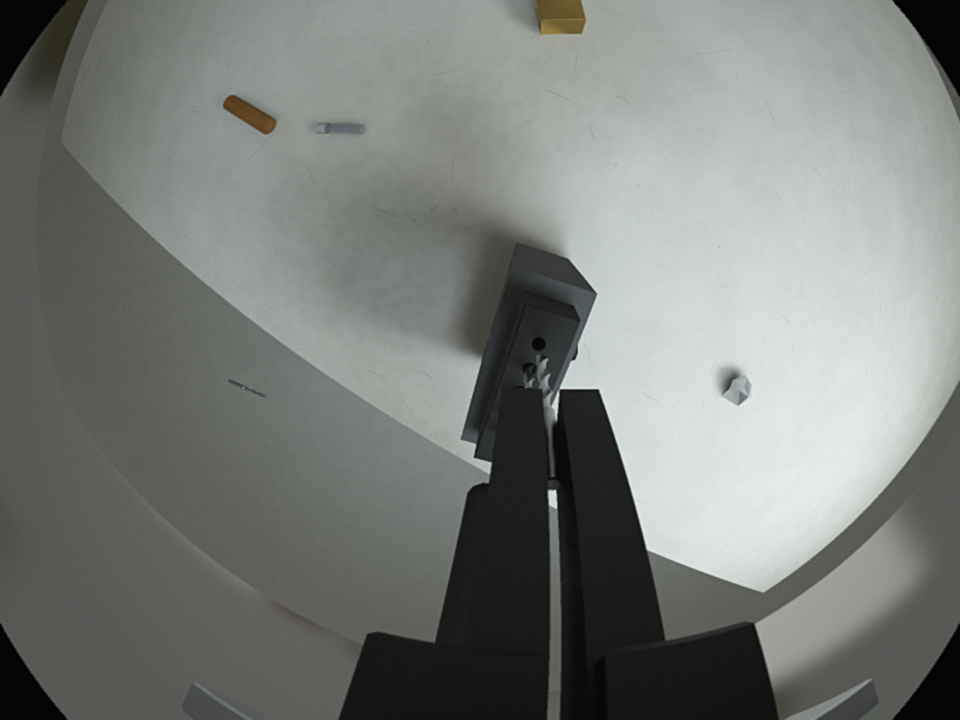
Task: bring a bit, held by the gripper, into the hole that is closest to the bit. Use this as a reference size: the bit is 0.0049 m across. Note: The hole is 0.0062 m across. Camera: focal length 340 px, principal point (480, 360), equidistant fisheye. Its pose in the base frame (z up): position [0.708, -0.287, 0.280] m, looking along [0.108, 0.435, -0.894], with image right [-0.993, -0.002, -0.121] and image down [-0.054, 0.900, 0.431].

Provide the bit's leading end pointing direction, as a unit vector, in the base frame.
[0.01, -0.03, -1.00]
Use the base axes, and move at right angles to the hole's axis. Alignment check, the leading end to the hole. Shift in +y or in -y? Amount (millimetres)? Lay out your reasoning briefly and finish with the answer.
Move right ≈ -1.1 mm, along [-0.99, -0.16, 0.00]
Move away from the camera ≈ -0.9 mm, along [-0.16, 0.99, 0.00]
y: -1.1 × -0.16 + -0.9 × 0.99 = -0.7 mm
Answer: -y, 0.7 mm
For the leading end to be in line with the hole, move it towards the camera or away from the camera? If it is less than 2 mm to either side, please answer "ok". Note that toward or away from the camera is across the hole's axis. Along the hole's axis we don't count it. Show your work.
Leading end at (542, 357), hole at (538, 344)
Gap along the axis ≈ 11.8 mm
Pushed straight in, it lands at (540, 346)
Its miss has a component of 1.9 px away from the camera
Scale that way ≈ 2.13 px/mm
Offset = 1.9 / 2.13 = 0.9 mm
Answer: ok
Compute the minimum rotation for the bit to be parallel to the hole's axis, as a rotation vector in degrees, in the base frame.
[2, 0, 0]
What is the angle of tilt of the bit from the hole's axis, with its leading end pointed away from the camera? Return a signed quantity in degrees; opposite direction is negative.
-2
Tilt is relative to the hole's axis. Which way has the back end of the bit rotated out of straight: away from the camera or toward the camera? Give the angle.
Away from the camera, 2°
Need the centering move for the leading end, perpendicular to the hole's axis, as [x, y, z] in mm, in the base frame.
[1.2, -0.7, 0.0]
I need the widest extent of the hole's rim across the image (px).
14 px
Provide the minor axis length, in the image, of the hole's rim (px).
13 px
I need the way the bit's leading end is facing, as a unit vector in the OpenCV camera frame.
[0.11, -0.46, 0.88]
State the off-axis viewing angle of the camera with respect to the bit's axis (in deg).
27 degrees
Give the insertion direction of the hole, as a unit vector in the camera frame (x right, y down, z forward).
[0.12, -0.43, 0.89]
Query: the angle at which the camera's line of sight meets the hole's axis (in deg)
23 degrees
